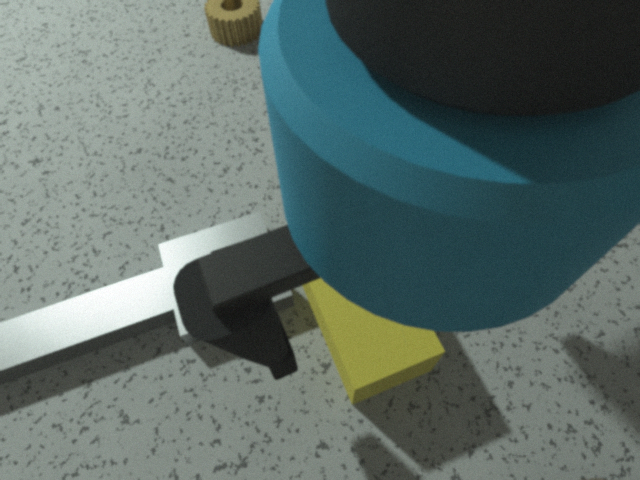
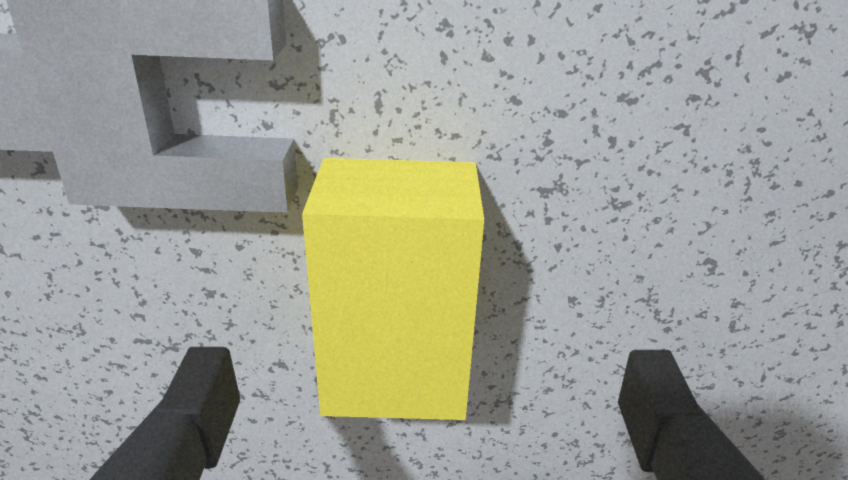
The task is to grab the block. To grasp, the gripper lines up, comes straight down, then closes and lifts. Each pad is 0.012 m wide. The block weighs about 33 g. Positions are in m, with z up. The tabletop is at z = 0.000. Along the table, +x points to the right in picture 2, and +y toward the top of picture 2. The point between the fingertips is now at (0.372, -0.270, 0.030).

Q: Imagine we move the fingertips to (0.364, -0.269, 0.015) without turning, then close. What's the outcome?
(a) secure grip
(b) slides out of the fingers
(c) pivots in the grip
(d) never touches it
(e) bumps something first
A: a
